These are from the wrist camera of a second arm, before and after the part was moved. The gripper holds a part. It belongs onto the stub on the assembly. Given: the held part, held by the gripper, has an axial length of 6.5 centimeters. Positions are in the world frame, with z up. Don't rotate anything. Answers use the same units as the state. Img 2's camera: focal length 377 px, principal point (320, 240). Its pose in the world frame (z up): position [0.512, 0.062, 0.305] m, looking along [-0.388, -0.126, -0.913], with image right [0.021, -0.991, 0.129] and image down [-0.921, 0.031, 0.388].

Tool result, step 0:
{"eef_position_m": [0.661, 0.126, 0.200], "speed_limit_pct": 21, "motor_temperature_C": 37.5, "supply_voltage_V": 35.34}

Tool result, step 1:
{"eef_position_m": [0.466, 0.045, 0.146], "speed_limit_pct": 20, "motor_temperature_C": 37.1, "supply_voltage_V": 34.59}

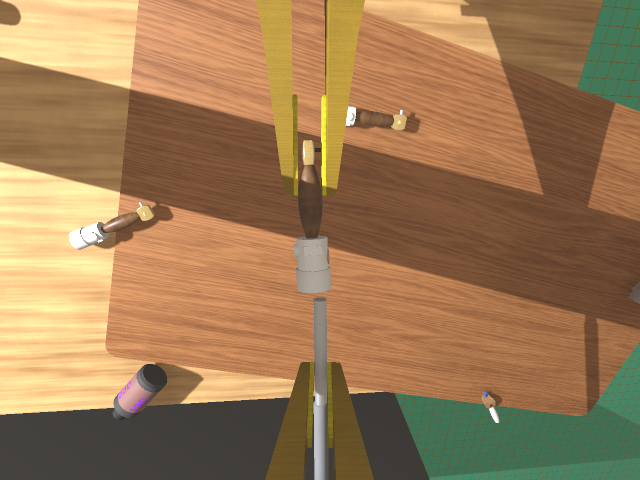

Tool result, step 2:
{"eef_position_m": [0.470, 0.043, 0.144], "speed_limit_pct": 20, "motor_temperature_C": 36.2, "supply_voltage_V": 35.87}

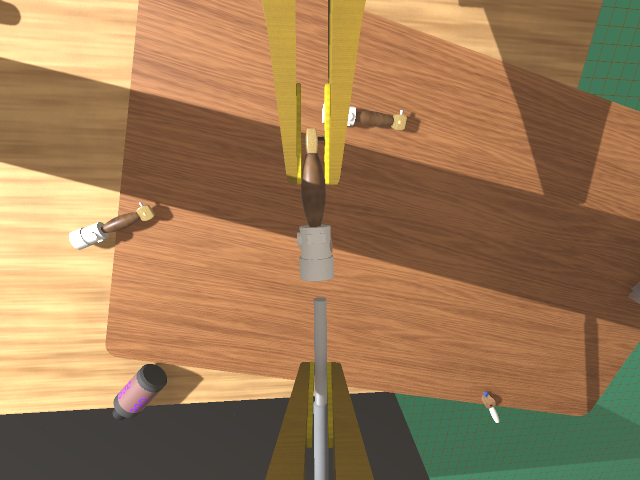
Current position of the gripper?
[0.470, 0.043, 0.144]
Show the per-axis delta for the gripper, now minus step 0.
[-0.191, -0.083, -0.056]
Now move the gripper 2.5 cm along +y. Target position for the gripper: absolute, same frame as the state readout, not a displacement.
[0.470, 0.068, 0.144]
